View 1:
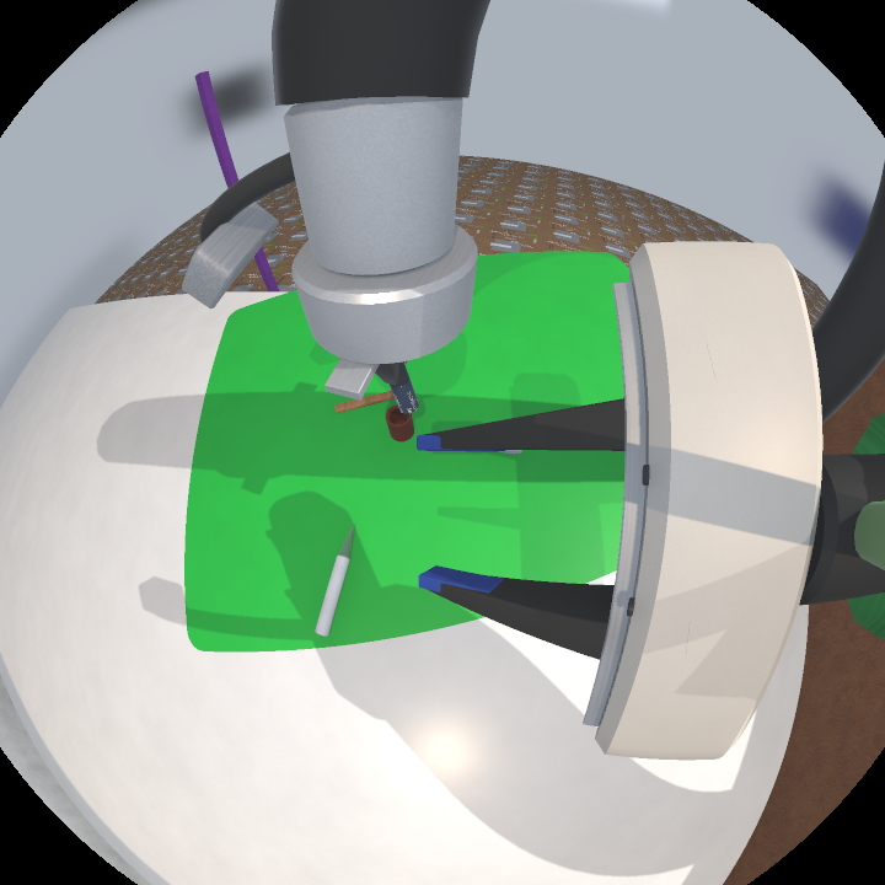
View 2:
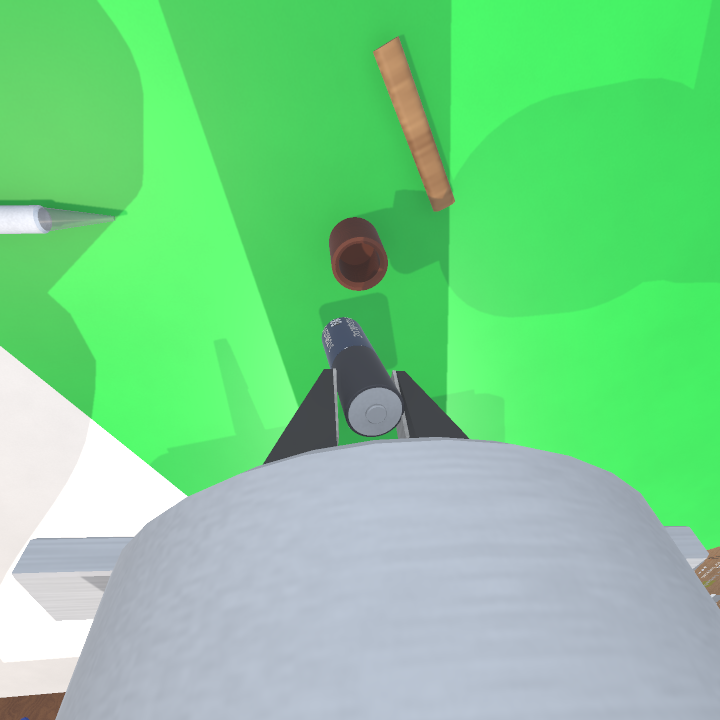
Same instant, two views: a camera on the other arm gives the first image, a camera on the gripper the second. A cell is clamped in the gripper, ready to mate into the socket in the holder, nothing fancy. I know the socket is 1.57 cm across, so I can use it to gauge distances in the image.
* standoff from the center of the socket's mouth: 27 mm
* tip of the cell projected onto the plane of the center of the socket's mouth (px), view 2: (337, 300)
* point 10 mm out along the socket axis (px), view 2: (362, 276)

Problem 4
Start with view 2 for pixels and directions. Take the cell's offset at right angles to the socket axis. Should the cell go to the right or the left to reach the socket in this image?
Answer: The right
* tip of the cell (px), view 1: (409, 406)
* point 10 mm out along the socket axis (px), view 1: (396, 407)
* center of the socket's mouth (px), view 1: (398, 415)

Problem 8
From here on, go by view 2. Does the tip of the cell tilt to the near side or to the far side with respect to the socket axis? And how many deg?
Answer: 10° to the far side
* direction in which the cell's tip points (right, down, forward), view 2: [-0.19, -0.40, 0.89]

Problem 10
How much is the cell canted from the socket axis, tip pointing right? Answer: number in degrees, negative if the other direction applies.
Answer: -7
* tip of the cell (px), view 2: (342, 336)

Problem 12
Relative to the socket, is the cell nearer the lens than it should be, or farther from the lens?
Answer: Farther

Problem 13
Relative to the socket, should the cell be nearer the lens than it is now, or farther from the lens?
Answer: Nearer
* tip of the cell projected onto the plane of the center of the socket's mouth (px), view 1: (413, 427)
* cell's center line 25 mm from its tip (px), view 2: (355, 367)
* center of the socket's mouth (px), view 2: (359, 265)
